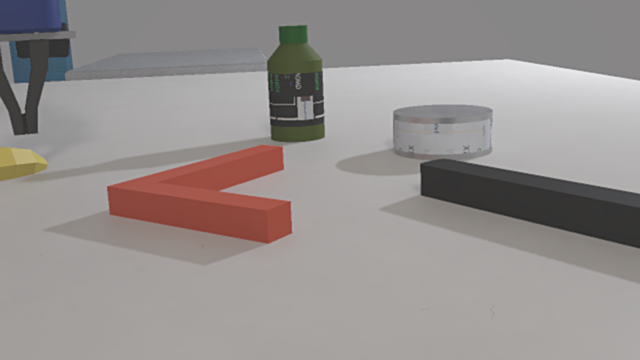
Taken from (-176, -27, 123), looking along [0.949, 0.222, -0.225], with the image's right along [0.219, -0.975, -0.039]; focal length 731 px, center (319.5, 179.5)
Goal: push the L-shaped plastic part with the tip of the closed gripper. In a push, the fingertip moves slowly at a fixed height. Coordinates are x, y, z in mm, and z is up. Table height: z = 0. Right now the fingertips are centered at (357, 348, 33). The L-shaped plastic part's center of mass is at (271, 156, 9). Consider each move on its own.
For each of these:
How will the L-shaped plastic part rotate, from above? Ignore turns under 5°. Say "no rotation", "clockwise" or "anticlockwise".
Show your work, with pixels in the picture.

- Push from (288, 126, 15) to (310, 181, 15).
Center of mass: (206, 189)
Path: (256, 176) to (193, 168)
Looking along the push, its line passes 28 mm right of the center of mass.
Pushing on the right turns it counterclockwise.
Answer: anticlockwise

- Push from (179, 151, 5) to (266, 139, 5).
Center of mass: (206, 189)
Path: (153, 236) to (228, 197)
Looking along the push, its line passes 18 mm right of the center of mass.
Pushing on the right turns it counterclockwise.
Answer: anticlockwise
